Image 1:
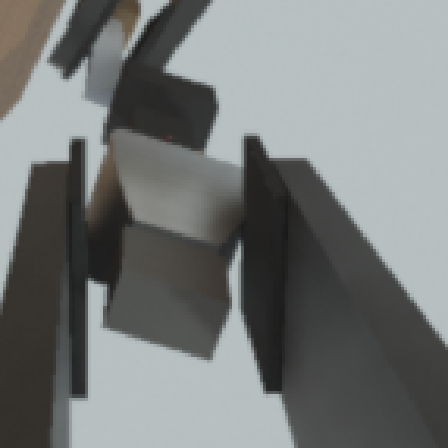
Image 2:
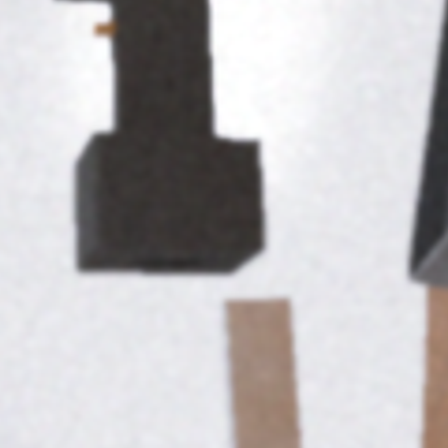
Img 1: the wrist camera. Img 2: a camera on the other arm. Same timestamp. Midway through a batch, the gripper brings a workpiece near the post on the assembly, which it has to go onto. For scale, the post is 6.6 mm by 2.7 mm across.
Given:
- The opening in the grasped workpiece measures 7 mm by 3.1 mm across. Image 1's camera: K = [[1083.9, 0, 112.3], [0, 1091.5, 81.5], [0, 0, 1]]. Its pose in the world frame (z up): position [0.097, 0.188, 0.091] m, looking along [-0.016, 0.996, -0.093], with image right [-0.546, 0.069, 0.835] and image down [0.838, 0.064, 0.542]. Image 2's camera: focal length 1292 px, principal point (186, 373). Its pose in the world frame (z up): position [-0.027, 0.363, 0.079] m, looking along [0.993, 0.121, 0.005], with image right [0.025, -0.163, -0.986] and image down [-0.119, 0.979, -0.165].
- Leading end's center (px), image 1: (159, 106)
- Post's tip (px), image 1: (104, 98)
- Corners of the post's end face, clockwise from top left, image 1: (89, 84), (125, 98), (119, 113), (83, 98)
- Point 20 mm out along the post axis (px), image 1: (102, 135)
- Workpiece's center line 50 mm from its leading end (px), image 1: (163, 217)
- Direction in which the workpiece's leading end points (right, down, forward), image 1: [0.03, -0.25, 0.97]
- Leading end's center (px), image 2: (168, 263)
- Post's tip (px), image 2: (254, 300)
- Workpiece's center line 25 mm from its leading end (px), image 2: (160, 6)
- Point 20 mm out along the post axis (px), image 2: (240, 100)
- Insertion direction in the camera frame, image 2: [0.07, 0.99, -0.12]
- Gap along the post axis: 3.3 mm
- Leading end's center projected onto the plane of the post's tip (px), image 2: (170, 297)
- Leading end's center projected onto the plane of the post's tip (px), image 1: (158, 101)
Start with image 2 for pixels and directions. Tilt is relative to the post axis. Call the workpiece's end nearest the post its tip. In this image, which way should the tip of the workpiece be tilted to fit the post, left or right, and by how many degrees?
Right, 2 degrees
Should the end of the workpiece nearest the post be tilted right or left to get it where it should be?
right
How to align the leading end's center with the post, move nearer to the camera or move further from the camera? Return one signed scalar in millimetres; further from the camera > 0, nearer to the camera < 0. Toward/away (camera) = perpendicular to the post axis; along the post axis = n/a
4.8
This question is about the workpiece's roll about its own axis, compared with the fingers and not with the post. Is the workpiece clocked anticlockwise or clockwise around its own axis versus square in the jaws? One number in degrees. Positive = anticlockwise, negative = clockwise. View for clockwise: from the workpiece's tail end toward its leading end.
-18
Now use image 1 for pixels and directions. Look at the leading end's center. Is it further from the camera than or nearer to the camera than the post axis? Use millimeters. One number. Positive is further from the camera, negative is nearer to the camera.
0.9
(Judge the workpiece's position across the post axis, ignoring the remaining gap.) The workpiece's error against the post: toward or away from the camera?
Away
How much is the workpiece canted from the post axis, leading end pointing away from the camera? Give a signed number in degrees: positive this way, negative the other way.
1
